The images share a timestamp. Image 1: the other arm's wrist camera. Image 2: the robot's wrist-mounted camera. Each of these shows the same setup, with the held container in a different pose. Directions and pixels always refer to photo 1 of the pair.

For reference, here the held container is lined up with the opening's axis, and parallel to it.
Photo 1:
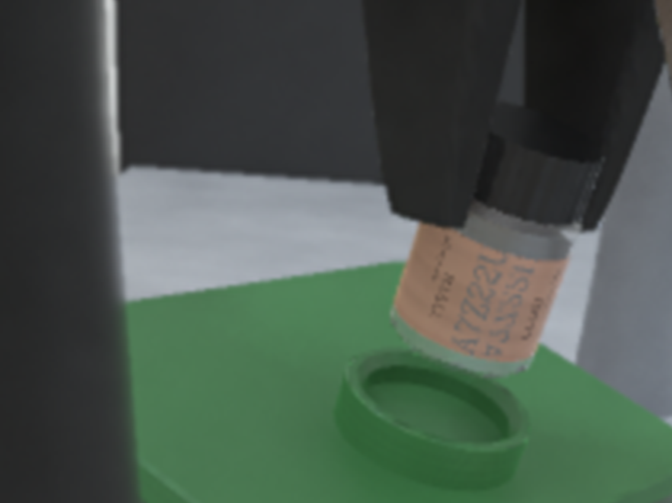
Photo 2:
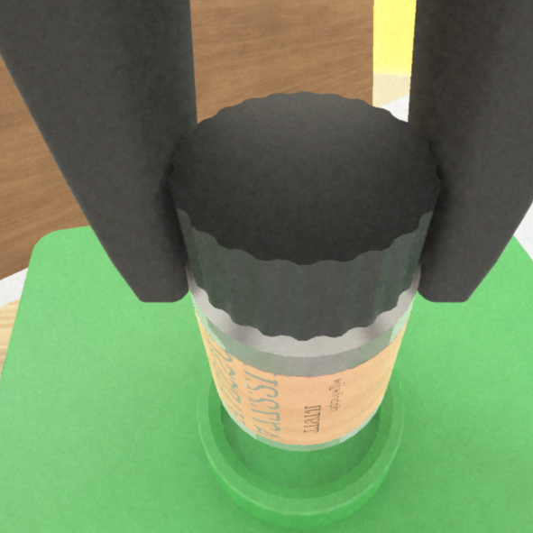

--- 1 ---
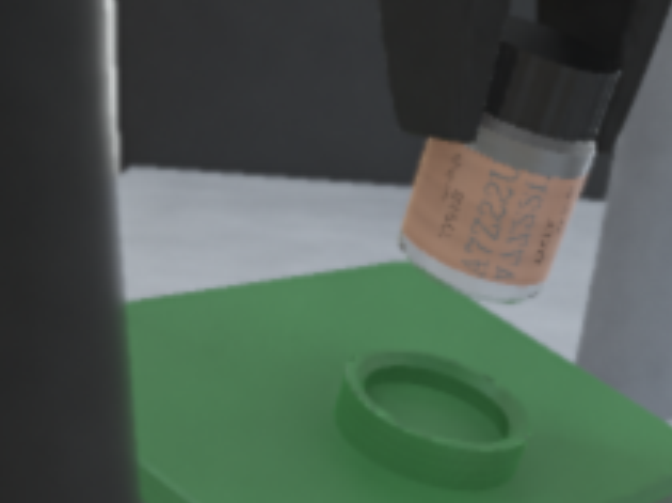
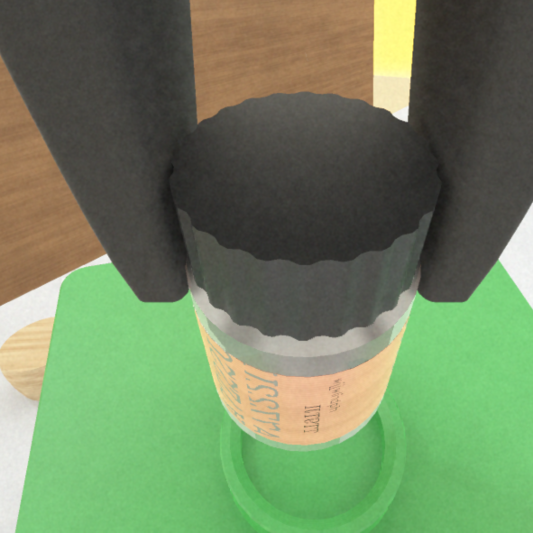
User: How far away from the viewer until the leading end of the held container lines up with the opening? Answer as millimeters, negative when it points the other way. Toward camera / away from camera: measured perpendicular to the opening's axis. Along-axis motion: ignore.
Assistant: 1.0
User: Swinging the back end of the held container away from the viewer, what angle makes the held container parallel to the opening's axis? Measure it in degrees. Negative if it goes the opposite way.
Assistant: 0
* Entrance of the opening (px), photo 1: [440, 396]
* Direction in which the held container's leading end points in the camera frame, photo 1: [-0.33, 0.80, 0.50]
